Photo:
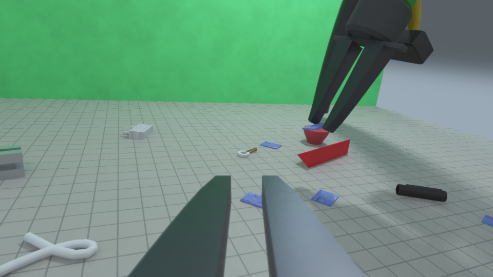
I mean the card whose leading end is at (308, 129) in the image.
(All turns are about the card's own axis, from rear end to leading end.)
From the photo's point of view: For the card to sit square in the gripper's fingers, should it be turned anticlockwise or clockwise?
Clockwise
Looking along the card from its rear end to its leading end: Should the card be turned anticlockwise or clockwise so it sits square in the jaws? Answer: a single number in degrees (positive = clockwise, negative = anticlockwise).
-16.3
